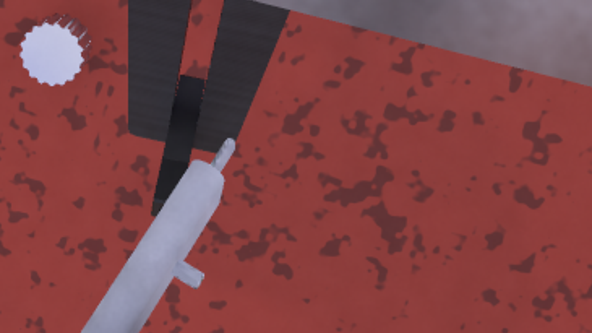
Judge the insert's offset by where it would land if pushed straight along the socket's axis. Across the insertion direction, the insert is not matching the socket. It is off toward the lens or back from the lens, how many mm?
Toward the lens, 30.5 mm.
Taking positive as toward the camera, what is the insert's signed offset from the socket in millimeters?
+30.5 mm
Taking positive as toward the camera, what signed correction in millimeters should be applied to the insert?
-30.5 mm
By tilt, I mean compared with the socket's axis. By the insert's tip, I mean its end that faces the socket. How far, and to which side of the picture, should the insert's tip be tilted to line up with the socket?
20° to the left
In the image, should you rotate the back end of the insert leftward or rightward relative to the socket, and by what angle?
Rightward, 20°
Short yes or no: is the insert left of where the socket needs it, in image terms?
No
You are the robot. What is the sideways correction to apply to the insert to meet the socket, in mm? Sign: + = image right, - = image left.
-7.6 mm
